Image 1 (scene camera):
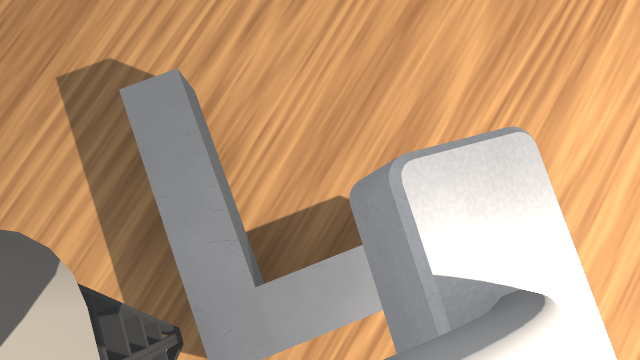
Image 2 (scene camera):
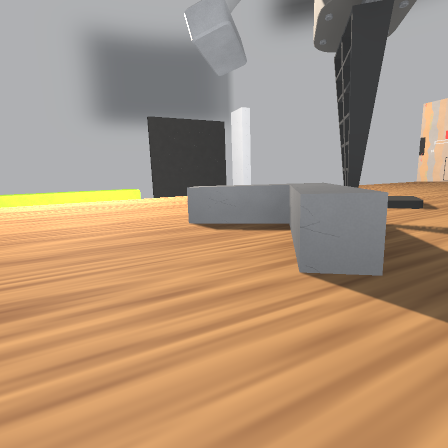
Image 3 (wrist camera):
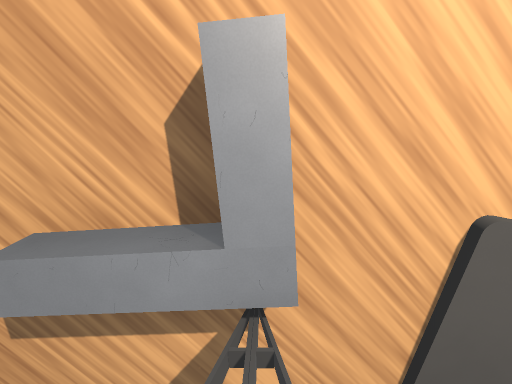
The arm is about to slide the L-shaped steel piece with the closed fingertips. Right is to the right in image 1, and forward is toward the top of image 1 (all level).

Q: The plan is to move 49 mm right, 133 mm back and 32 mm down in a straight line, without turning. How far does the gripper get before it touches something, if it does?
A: About 51 mm
